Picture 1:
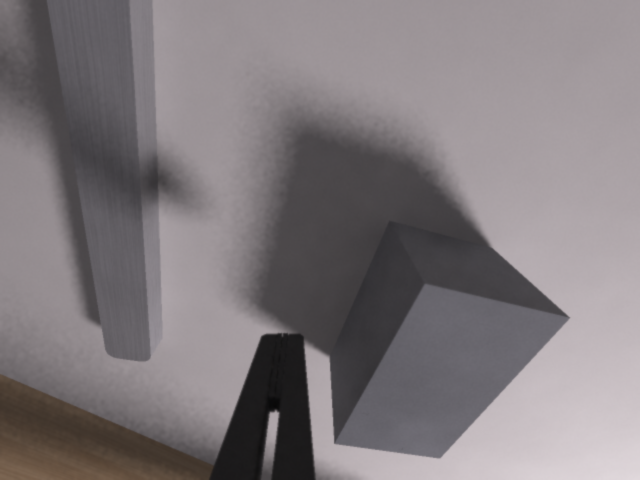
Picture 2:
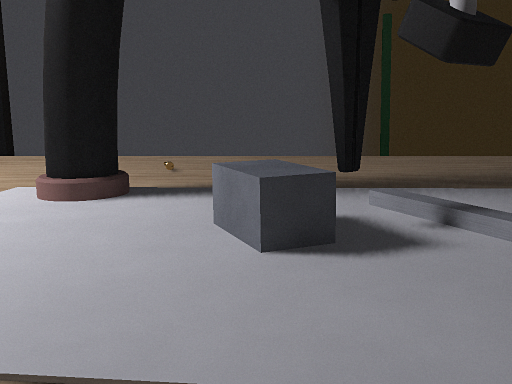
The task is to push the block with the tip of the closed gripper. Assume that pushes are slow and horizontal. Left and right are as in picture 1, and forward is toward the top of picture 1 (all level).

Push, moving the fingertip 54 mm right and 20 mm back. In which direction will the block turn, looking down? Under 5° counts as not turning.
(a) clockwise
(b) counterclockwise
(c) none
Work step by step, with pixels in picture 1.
The push goes from (283, 339) to (422, 373).
In picture 1, it goes mostly right.
The center of mass is at (415, 343). Projected to the push's height, it's at (428, 375).
The push's line passes through the center of mass.
Pushing right, through the center of mass, slides it with almost no turn.
Answer: c

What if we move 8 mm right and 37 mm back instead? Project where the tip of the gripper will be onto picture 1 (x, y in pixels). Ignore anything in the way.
(307, 402)

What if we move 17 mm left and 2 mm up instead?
(235, 344)
